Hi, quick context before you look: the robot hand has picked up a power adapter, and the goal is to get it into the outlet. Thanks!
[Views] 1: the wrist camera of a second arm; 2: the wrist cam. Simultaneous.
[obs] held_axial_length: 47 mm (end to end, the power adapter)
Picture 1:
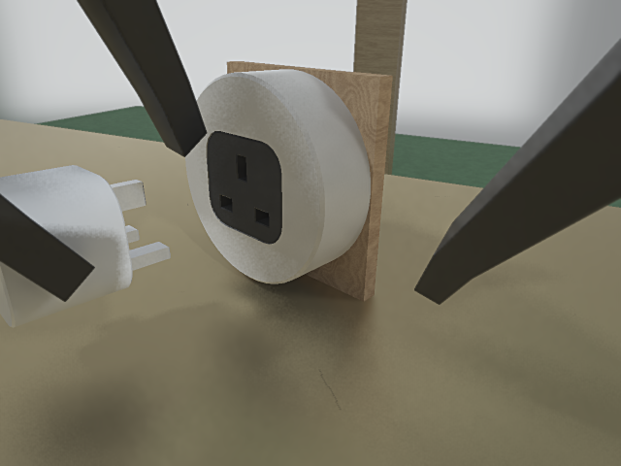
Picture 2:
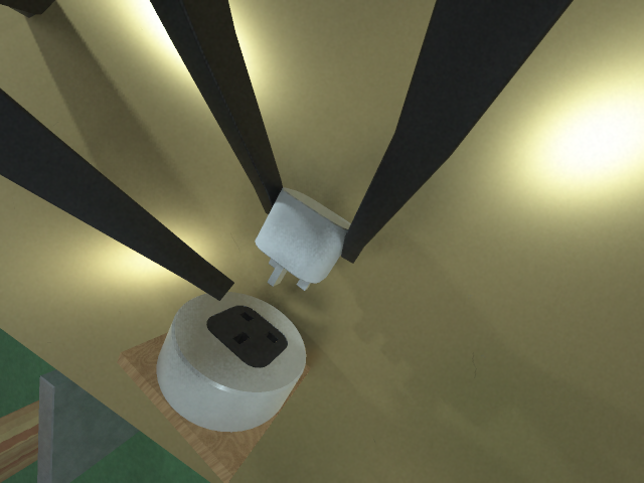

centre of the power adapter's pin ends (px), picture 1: (145, 213)
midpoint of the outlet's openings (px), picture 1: (242, 187)
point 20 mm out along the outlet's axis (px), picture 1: (198, 199)
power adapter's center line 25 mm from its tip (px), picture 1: (66, 234)
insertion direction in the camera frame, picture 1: [0.69, -0.29, 0.67]
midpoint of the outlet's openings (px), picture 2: (249, 332)
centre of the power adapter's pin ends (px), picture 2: (279, 280)
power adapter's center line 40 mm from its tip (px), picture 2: (314, 220)
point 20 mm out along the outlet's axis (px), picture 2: (263, 306)
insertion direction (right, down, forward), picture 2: [-0.47, 0.85, 0.25]
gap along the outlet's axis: 40 mm
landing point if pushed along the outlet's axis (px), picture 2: (252, 333)
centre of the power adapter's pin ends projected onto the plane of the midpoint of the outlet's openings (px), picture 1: (239, 188)
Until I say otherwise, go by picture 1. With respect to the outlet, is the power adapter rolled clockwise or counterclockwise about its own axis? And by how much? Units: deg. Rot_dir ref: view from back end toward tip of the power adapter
counterclockwise, 2.7 deg
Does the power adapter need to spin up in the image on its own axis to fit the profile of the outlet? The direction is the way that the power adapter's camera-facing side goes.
no
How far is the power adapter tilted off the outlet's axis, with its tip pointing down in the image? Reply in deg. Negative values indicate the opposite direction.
1.0
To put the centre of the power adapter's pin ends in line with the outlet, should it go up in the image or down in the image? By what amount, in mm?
0 mm
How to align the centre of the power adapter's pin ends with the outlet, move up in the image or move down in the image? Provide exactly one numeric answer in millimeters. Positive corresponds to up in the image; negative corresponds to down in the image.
0
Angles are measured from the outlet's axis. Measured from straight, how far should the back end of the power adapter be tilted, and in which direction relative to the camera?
2.4°, toward the camera
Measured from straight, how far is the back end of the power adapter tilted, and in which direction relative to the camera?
2.4°, away from the camera
